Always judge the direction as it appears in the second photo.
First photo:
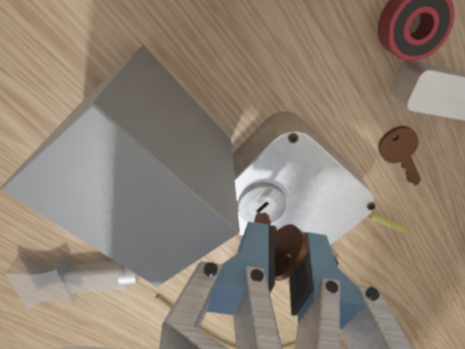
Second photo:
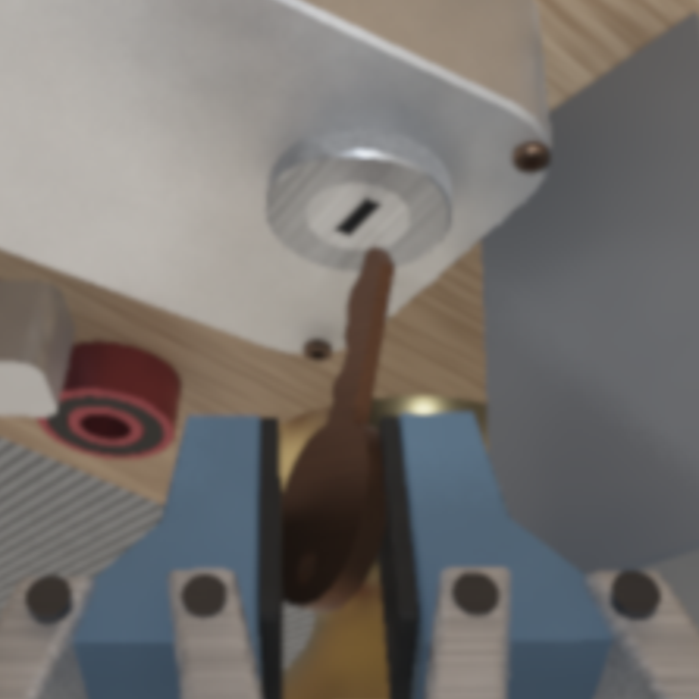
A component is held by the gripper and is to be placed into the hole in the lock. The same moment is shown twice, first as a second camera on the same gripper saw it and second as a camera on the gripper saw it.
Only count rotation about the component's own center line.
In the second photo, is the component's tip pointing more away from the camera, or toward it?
Away

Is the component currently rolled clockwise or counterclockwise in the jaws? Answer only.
Clockwise

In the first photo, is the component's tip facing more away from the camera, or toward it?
Away

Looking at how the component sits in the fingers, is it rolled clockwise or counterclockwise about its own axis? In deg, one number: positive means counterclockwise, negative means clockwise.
-27.5
